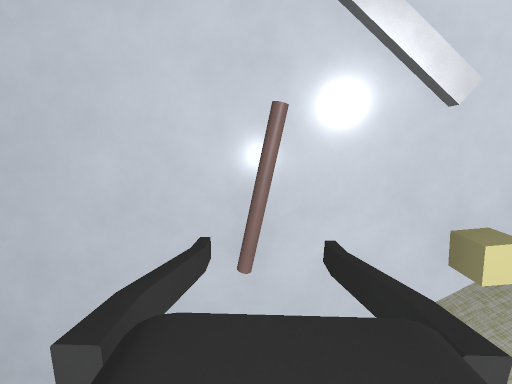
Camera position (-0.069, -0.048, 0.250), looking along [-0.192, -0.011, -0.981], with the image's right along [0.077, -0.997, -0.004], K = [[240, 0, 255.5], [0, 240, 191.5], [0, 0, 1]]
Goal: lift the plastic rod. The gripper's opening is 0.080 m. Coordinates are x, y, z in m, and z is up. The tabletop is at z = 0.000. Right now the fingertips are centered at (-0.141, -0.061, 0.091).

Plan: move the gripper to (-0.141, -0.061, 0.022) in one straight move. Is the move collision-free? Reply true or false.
true
